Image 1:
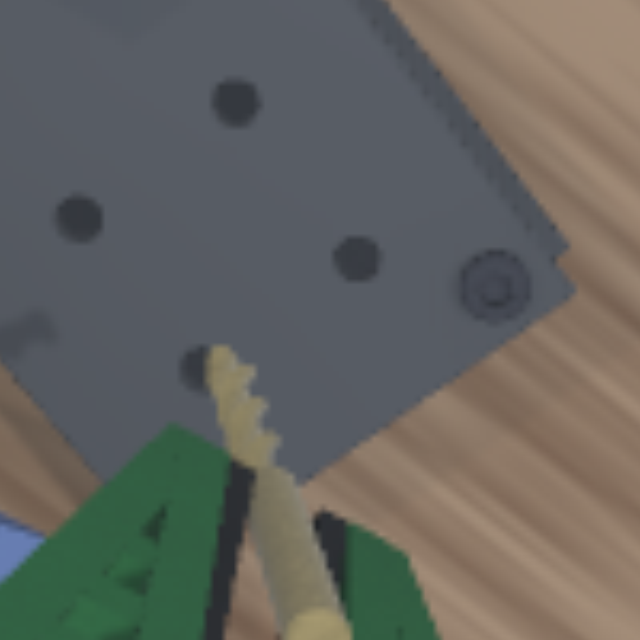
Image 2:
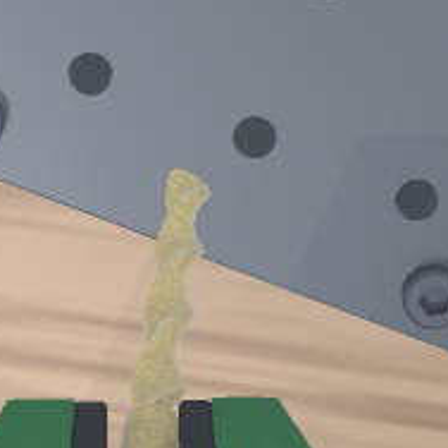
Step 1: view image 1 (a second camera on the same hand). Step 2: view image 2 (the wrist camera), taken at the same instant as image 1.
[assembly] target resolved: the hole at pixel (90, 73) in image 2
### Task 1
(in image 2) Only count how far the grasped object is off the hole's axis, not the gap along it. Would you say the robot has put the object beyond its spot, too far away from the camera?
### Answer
No
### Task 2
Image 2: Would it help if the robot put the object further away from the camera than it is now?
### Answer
Yes
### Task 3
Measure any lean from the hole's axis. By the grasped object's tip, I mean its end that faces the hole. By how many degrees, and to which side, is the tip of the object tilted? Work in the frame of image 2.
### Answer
6° to the right
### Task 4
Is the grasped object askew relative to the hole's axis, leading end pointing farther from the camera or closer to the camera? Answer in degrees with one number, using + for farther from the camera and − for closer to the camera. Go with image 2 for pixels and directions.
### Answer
-9
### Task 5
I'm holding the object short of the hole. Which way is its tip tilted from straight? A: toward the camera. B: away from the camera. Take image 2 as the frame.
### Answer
A
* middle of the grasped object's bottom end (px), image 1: x=227, y=364
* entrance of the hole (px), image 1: x=357, y=259
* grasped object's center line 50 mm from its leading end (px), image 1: x=296, y=576
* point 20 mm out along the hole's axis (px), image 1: x=349, y=325
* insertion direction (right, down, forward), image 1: [0.00, -0.32, 0.95]
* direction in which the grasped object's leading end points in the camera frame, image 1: [-0.17, -0.24, 0.96]
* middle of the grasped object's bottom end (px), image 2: x=189, y=182
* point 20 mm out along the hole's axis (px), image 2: x=85, y=131
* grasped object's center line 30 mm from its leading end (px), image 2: x=158, y=392
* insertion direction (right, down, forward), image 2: [0.01, -0.22, 0.98]
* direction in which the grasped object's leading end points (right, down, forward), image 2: [0.11, -0.37, 0.92]
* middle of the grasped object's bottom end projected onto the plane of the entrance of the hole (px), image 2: x=178, y=57
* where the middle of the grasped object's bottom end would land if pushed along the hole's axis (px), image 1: x=263, y=225
